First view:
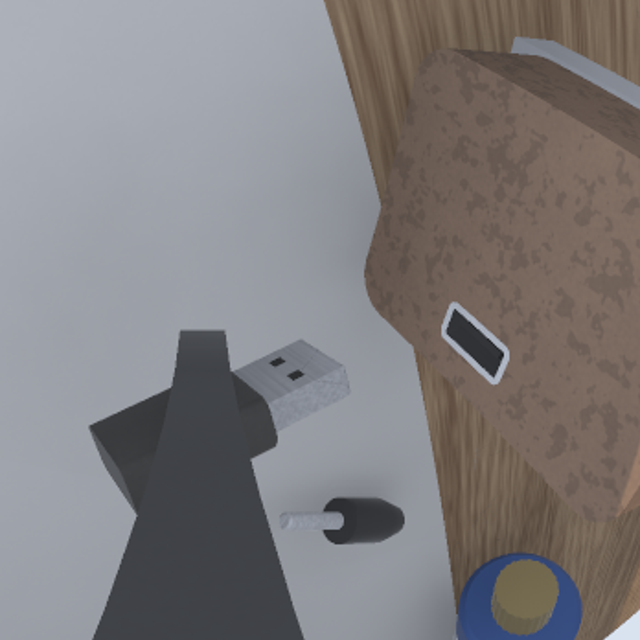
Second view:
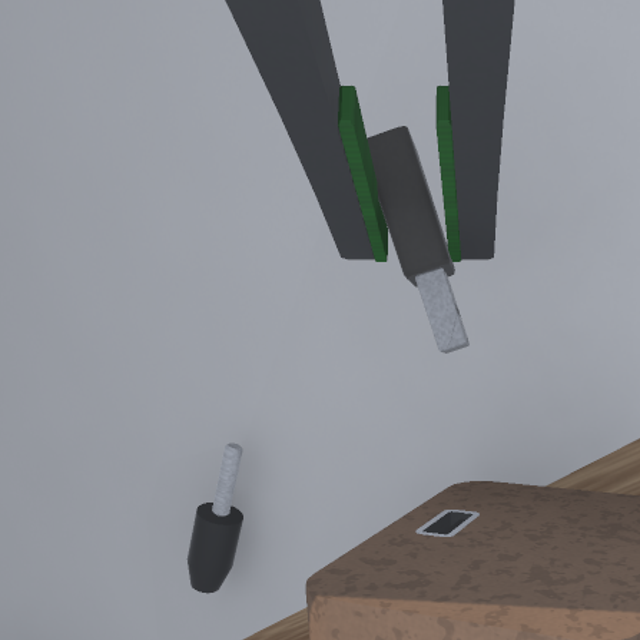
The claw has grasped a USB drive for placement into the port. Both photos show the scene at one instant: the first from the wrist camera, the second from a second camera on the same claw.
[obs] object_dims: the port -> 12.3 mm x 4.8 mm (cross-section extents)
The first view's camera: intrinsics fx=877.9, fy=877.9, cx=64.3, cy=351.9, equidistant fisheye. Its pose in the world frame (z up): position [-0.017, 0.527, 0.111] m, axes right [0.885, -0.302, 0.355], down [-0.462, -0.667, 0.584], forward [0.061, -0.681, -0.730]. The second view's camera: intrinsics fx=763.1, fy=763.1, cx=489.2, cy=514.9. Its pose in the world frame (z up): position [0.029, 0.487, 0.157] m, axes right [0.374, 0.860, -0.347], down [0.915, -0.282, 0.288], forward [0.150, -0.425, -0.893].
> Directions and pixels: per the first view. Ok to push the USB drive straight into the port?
No. Tilt the USB drive's tail end 13.4° up in the image and 14.3° toward the camera, pivoting on its tip. Turn it 20.3° clockwise, as seen from its tail end. Move the USB drive 1.4 mm down in the image and 0.8 mm away from the camera. Then push it straight in.
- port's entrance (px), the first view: [474, 342]
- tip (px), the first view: [325, 365]
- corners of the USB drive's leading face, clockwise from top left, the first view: [301, 337], [345, 365], [352, 394], [308, 365]
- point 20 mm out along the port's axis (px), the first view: [379, 364]
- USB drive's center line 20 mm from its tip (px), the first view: [196, 428]
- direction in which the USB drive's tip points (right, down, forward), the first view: [0.91, -0.41, 0.10]
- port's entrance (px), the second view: [448, 522]
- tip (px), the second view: [455, 348]
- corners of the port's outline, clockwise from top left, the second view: [421, 531], [449, 511], [474, 514], [447, 535]
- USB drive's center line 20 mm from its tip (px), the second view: [415, 226]
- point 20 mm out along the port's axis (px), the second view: [446, 408]
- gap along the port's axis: 29.8 mm
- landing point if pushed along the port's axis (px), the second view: [457, 522]
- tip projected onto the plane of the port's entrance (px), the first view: [475, 333]
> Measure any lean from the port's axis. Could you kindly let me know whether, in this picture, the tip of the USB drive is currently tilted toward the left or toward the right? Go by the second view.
The tip is tilted toward the right.
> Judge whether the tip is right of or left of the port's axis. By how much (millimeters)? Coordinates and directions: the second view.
1.6 mm right
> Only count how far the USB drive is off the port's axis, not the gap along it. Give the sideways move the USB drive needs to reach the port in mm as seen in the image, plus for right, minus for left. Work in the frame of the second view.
-1.6 mm
